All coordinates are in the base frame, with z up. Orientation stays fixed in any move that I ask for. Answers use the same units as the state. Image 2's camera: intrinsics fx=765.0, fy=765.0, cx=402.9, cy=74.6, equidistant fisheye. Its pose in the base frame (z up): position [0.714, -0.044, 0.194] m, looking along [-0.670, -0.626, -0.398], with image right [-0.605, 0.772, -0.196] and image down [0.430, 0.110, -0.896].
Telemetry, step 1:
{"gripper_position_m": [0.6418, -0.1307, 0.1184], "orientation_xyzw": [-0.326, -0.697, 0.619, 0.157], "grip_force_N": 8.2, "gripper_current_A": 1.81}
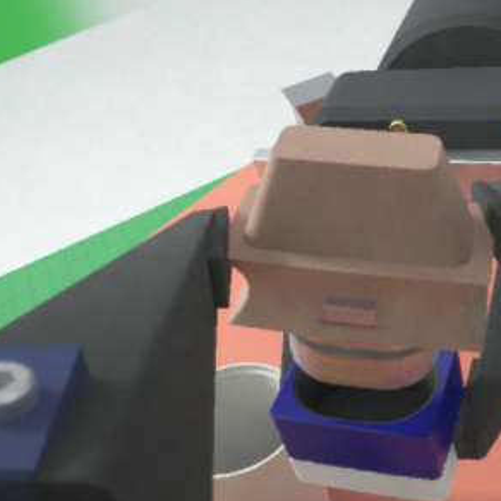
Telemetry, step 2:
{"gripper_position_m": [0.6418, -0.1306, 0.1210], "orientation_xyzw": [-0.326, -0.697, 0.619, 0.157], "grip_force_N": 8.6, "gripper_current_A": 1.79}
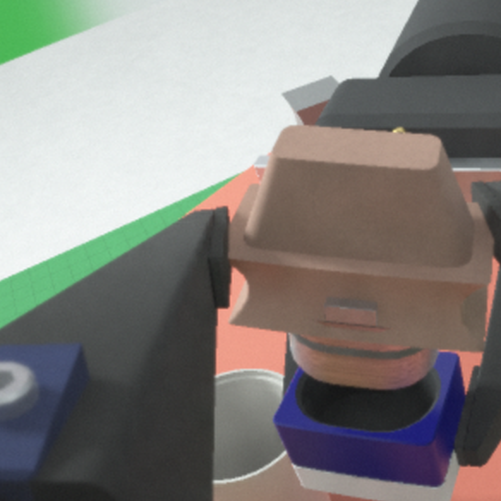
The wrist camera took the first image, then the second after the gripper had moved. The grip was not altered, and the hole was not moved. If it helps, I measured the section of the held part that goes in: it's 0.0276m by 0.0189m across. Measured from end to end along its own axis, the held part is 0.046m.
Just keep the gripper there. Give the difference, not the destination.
[0.0000, 0.0000, 0.0000]

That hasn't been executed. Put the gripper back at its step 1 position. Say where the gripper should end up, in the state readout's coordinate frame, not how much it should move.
[0.6418, -0.1307, 0.1184]
